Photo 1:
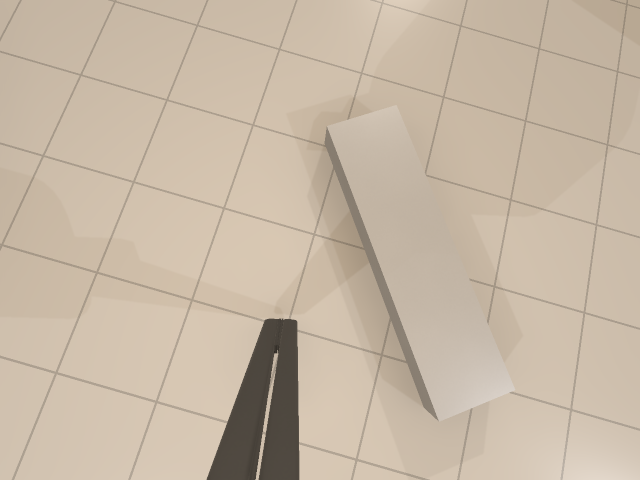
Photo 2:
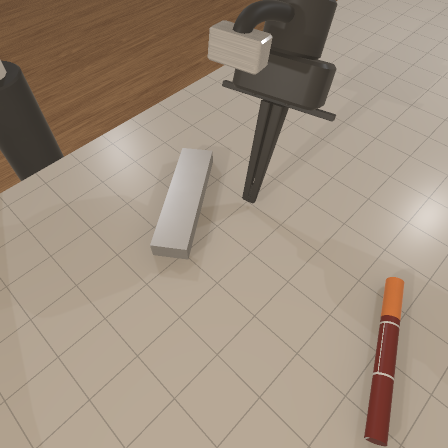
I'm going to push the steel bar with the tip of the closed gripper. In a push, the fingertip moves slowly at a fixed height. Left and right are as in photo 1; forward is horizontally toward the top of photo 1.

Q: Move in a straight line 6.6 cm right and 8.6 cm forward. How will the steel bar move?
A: It slides, and turns clockwise by about 30° (seen from above).

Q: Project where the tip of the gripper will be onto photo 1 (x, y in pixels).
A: (409, 155)

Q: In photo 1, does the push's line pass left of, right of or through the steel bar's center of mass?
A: Left of it

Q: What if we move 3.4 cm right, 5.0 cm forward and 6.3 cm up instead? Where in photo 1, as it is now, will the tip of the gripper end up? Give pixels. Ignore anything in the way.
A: (377, 178)

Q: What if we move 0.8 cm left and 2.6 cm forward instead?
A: (265, 267)
